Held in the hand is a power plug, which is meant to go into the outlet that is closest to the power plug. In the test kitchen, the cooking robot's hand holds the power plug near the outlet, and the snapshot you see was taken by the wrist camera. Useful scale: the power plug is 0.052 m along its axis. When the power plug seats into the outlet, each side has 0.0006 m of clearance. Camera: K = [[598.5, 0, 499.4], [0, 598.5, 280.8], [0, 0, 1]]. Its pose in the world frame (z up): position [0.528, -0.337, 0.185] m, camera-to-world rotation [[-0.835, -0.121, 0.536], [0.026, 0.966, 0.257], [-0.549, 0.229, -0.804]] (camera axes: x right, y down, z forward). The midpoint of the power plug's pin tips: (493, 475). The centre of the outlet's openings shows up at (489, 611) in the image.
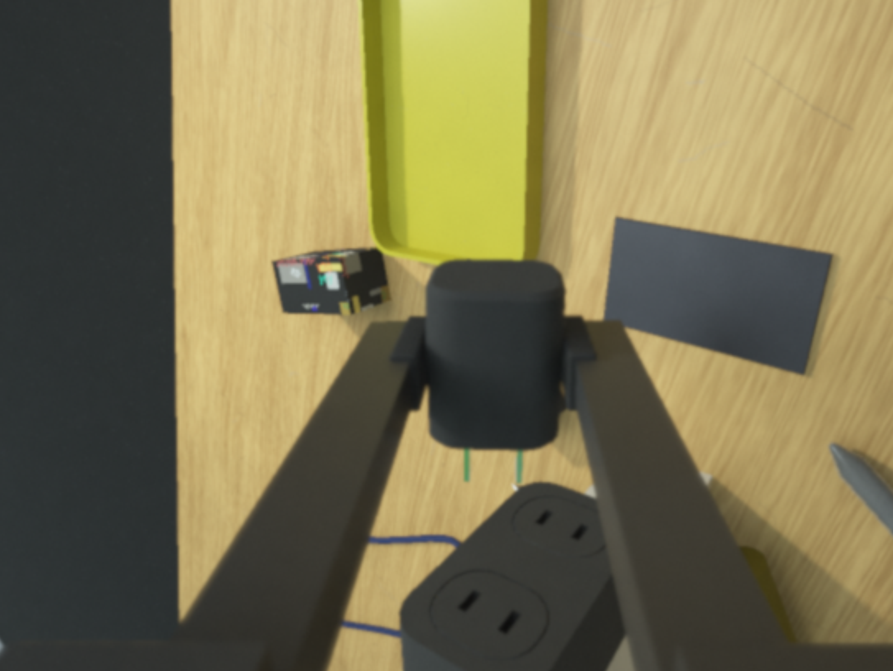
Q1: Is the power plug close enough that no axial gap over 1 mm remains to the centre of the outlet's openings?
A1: No
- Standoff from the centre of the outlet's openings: 39 mm

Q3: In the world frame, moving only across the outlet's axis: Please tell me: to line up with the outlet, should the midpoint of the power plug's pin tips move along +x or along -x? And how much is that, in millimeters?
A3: 0 mm

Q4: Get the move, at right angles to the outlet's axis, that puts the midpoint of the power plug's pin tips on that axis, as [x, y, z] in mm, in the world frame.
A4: [0.0, 0.0, 2.3]
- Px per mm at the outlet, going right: 3.8

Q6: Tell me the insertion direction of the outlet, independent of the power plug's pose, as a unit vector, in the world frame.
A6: [0.03, 1.00, 0.00]

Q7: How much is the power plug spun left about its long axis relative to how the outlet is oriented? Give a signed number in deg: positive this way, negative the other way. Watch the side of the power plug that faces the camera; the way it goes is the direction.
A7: -33

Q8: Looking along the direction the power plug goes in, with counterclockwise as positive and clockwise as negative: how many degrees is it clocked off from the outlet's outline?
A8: 33°
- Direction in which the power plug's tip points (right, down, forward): [-0.02, 0.95, 0.31]
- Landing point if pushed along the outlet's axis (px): (494, 605)

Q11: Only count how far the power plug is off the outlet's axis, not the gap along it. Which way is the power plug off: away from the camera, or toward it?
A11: away

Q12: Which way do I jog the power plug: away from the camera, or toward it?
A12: toward

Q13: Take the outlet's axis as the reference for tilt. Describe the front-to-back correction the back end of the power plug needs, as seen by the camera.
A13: Leaning away from the camera

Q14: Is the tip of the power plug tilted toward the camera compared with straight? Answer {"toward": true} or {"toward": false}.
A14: {"toward": false}

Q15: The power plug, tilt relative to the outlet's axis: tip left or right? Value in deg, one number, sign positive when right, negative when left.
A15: -1
